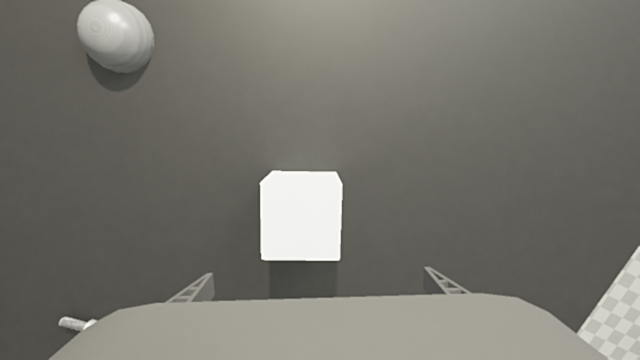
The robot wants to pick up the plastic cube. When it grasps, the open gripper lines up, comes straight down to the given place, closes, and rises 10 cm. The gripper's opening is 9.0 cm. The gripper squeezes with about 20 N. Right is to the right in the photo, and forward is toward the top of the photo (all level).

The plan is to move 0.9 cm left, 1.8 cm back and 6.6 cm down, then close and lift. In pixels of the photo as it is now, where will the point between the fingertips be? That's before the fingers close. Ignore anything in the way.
(304, 254)

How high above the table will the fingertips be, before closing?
1.7 cm

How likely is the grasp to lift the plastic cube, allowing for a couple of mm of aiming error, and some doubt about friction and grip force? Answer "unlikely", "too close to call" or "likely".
unlikely
